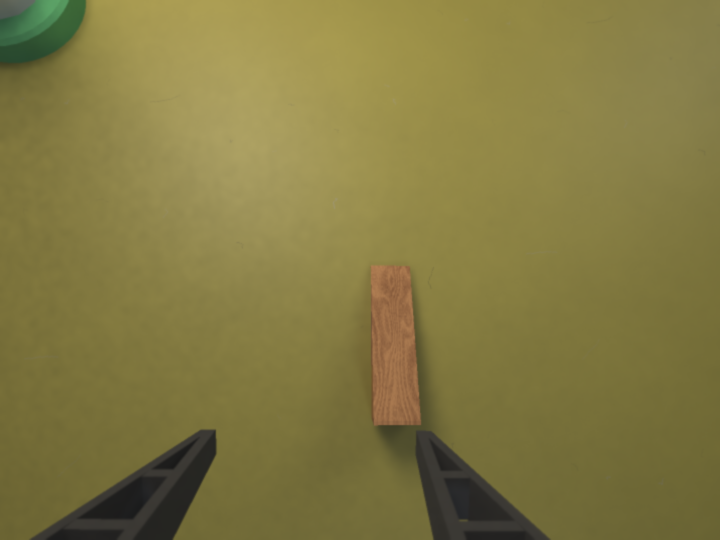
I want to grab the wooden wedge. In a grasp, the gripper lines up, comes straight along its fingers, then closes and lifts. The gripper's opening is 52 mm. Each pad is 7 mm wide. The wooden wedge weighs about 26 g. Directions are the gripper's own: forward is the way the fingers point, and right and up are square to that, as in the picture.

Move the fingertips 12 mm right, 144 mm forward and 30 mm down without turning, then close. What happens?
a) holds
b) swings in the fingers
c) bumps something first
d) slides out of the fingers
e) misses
c

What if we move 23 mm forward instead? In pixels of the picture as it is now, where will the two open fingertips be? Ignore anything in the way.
[239, 403] and [406, 405]

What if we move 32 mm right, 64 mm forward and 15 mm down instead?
[346, 396] and [474, 397]
